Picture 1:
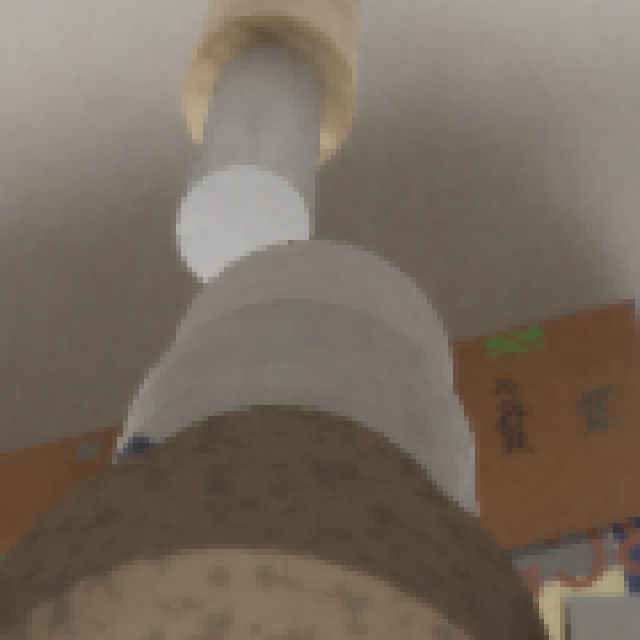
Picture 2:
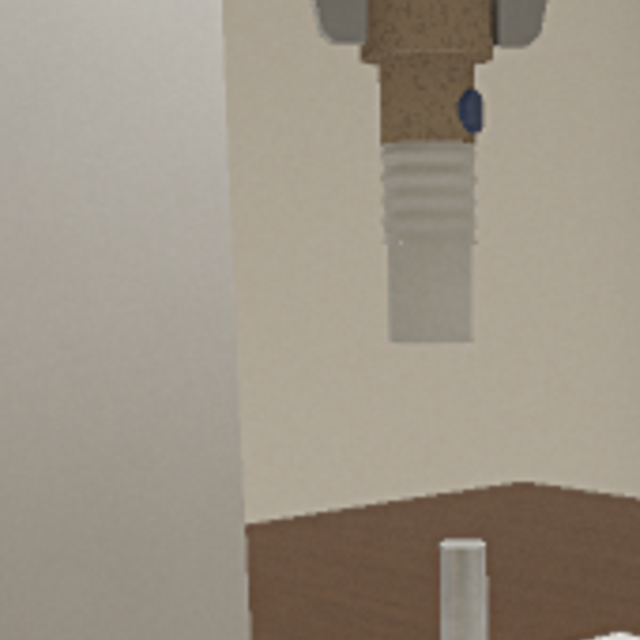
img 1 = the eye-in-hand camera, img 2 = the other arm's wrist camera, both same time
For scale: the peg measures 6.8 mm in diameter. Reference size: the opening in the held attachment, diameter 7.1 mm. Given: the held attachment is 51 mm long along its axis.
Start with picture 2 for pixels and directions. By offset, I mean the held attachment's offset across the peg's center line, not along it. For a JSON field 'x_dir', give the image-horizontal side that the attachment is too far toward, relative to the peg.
left

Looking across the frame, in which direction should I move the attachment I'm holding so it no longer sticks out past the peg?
To the right.

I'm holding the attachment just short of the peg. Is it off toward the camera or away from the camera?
It's off toward the camera.

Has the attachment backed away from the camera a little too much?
No
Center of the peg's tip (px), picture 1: (243, 231)
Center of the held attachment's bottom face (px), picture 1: (311, 375)
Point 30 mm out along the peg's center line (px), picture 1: (211, 400)
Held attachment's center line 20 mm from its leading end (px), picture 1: (290, 520)
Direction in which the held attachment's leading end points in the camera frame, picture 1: [0.00, -0.21, 0.98]
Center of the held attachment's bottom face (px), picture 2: (430, 342)
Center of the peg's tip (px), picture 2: (462, 543)
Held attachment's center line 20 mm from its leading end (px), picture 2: (429, 201)
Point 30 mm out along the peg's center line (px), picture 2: (458, 336)
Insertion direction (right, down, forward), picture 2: [0.04, 0.96, 0.28]
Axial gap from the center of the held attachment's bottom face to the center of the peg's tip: 29 mm
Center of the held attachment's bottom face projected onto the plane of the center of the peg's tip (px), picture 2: (435, 546)
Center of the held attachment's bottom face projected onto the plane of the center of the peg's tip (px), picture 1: (325, 214)
